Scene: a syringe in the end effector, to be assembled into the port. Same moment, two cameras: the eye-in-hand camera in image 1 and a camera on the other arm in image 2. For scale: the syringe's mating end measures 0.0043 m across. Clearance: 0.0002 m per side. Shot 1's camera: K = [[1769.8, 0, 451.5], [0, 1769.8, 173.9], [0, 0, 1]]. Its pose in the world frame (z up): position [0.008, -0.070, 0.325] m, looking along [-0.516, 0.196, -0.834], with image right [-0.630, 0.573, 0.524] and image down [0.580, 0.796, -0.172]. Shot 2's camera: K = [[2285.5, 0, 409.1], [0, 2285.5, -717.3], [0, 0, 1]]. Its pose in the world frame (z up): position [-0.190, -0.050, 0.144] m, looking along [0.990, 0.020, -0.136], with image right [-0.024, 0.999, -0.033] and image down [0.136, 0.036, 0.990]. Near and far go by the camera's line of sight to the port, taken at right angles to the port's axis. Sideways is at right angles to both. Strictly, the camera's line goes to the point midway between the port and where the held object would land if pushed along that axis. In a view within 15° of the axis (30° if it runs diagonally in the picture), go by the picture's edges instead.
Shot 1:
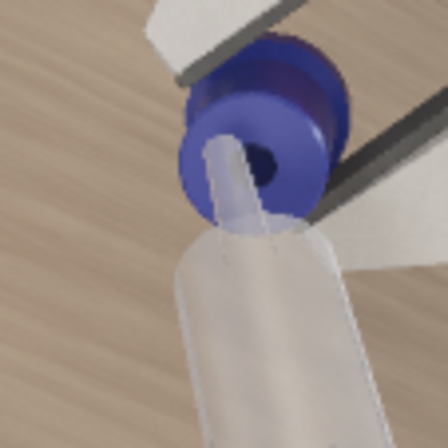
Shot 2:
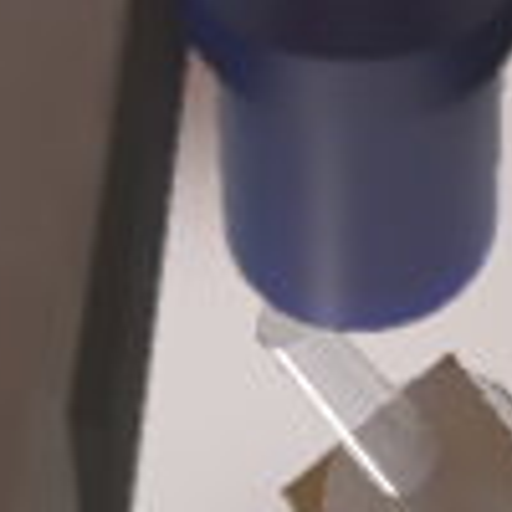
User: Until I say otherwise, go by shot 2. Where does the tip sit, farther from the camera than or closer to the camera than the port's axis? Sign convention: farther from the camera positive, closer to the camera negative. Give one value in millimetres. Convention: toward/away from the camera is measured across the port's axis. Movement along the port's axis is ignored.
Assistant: 0

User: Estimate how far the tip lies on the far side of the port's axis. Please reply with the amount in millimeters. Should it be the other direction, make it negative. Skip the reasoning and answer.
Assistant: 0

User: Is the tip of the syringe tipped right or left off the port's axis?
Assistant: Left
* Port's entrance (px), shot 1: (252, 166)
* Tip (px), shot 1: (223, 150)
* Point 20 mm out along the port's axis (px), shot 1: (232, 229)
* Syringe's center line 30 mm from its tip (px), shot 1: (282, 380)
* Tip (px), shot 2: (284, 318)
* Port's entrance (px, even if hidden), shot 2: (360, 211)
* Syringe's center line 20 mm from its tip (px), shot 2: (444, 502)
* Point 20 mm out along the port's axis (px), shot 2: (363, 437)
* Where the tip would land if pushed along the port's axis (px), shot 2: (279, 222)
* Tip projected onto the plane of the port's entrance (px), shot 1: (231, 128)

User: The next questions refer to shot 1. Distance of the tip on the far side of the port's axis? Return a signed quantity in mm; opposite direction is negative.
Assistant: -3

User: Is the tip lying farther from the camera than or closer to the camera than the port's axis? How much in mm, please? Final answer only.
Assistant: Closer, 3 mm
